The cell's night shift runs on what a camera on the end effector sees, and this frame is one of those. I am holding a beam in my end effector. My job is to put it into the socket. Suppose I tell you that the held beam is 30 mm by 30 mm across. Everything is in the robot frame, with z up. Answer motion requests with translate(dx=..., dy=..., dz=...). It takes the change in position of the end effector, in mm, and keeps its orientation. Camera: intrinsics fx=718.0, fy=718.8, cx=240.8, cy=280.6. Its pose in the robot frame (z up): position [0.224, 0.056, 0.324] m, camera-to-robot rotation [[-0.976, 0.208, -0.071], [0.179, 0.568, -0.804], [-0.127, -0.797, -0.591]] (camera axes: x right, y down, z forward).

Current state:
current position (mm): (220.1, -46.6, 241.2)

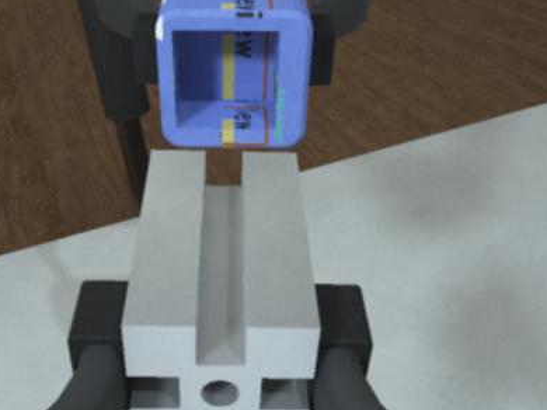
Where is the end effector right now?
(220.1, -46.6, 241.2)
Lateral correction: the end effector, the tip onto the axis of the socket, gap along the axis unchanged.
translate(dx=-0.2, dy=0.0, dz=-0.1)
